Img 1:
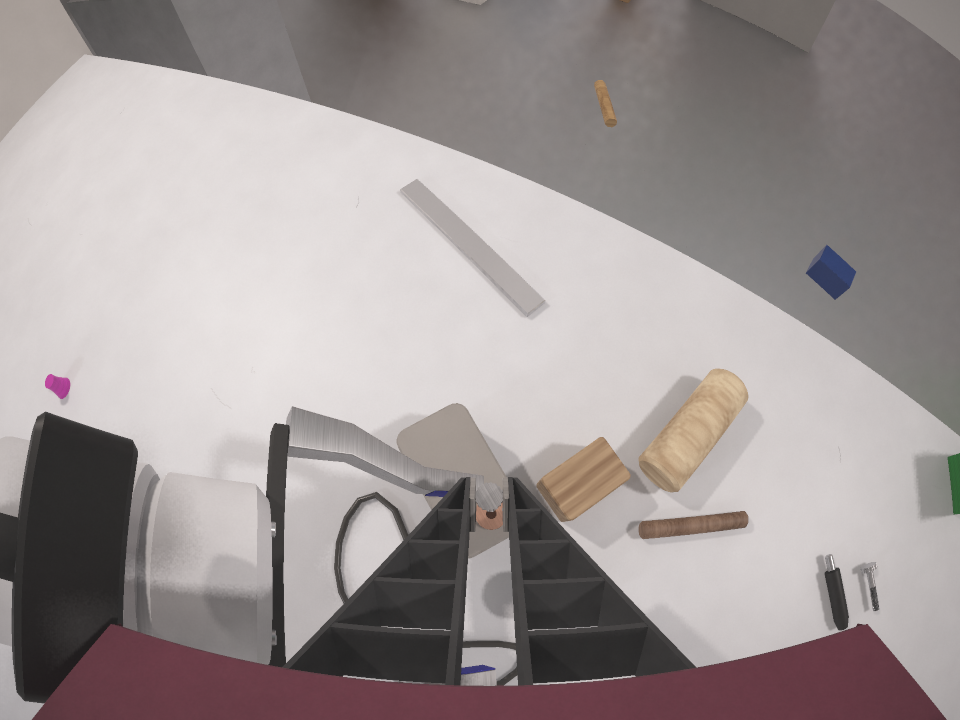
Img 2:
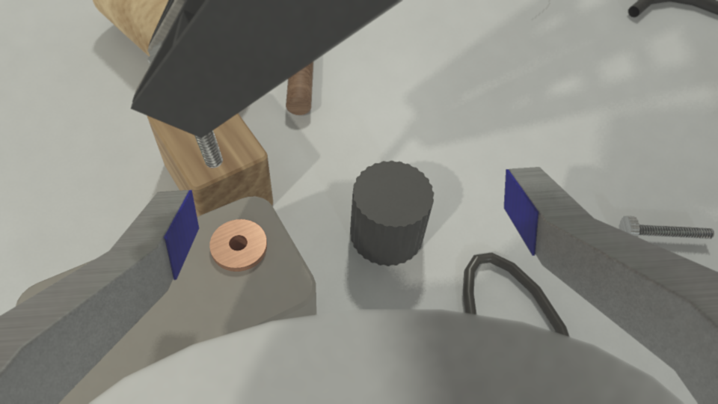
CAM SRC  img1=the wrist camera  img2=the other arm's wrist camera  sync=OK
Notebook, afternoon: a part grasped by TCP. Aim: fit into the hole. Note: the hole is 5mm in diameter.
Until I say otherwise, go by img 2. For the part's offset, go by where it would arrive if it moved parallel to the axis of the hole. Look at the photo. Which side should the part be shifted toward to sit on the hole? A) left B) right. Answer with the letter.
B

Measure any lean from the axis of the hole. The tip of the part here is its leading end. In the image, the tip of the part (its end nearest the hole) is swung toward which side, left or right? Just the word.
right

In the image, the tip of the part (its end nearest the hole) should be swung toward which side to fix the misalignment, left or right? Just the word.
left

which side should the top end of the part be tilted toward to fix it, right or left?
right
